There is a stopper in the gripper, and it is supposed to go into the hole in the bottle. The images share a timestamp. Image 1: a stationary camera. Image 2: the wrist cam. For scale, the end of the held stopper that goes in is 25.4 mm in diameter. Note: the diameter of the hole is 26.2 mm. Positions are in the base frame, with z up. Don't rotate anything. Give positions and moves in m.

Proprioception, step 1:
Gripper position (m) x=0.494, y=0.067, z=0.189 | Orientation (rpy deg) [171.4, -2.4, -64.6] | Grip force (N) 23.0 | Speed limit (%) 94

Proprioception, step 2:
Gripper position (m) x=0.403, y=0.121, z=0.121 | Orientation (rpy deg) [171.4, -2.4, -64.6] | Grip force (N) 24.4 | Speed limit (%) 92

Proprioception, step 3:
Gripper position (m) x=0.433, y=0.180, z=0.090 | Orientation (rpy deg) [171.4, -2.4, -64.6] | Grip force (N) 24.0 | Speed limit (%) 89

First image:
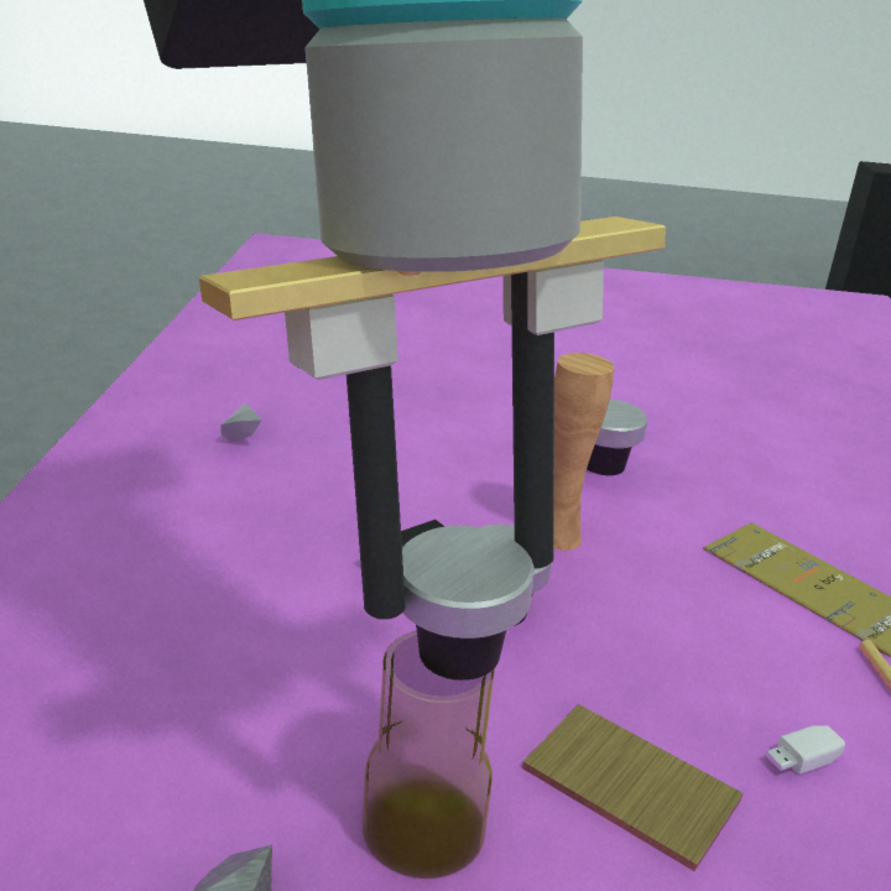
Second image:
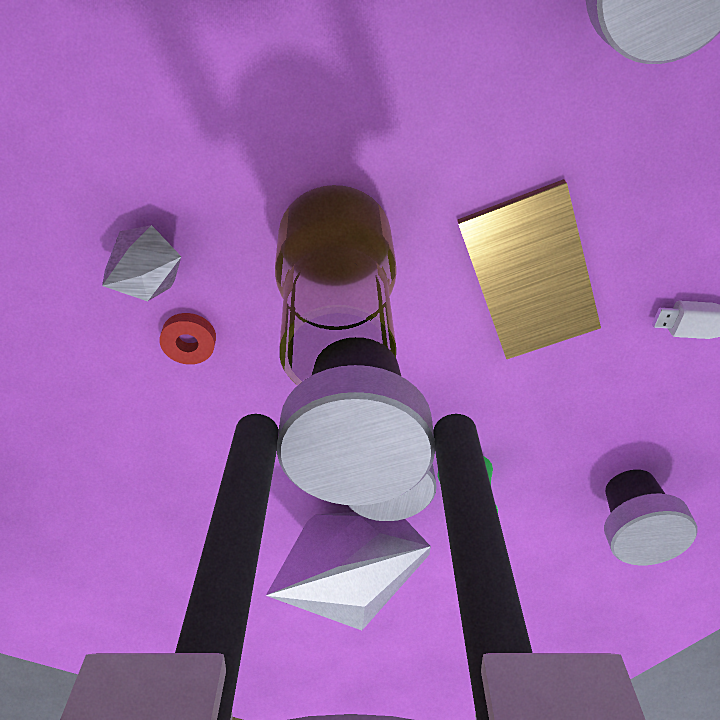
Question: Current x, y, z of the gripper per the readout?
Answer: x=0.433, y=0.180, z=0.090
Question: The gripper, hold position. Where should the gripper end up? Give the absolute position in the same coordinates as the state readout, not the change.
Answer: x=0.433, y=0.180, z=0.090
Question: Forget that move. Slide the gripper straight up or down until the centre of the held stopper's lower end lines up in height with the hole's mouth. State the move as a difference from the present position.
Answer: x=0.000, y=0.000, z=-0.004
